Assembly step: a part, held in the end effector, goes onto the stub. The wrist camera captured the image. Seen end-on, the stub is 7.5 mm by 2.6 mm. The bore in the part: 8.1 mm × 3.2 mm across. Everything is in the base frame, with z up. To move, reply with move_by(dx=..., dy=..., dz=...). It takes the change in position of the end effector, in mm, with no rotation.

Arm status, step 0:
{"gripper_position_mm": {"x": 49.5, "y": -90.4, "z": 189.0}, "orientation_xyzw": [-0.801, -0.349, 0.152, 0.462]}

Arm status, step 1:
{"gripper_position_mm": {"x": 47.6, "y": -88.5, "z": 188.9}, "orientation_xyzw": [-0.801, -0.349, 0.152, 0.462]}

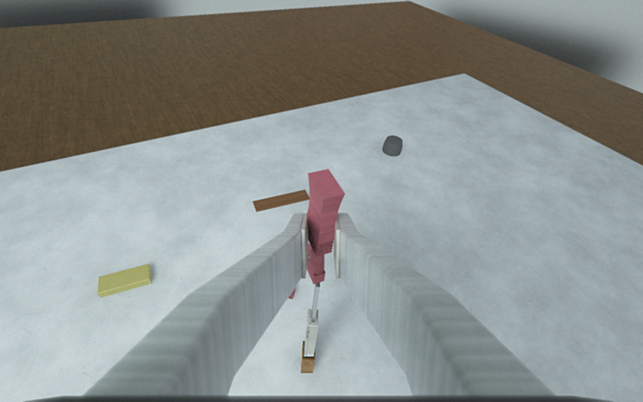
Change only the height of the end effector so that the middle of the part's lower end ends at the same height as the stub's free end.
move_by(dx=0.0, dy=0.0, dz=-13.5)

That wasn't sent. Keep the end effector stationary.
move_by(dx=0.0, dy=0.0, dz=0.0)

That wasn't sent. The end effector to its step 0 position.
move_by(dx=1.9, dy=-1.9, dz=0.1)
